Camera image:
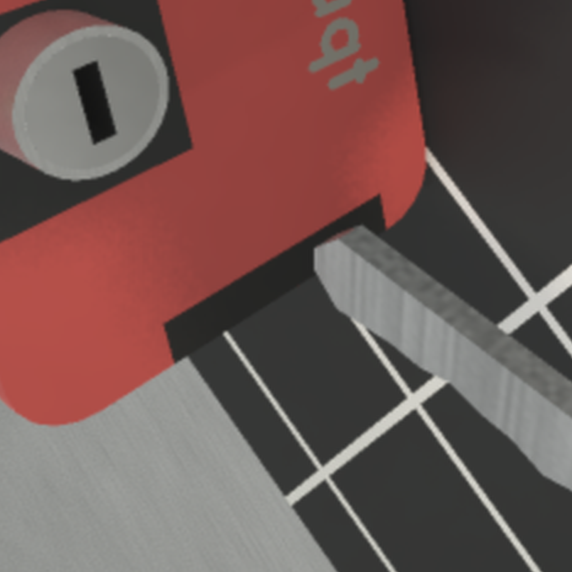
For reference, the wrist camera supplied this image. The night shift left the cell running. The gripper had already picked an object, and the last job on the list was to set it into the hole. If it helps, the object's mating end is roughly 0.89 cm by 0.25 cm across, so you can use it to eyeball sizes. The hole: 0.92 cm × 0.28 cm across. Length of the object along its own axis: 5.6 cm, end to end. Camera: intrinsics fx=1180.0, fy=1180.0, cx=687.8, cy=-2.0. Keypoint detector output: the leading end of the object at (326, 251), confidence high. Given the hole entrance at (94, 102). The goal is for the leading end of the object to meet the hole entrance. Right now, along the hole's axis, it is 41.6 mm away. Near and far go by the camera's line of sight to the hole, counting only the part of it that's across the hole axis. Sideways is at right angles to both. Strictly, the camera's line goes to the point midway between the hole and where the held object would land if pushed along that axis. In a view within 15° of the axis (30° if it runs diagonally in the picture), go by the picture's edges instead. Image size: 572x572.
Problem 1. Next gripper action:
Swing the object's tail end 10° up in the image and 11° towards the camera, pivoting on its tip. Shift the object 4 mm up in the image. Then guide it straight in.
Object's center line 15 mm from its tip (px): (446, 345)
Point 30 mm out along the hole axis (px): (265, 178)
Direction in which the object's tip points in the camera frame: [-0.80, -0.42, 0.44]
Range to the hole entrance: 14.4 cm
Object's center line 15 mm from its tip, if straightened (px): (445, 308)
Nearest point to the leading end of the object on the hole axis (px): (345, 214)
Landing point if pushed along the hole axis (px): (77, 132)
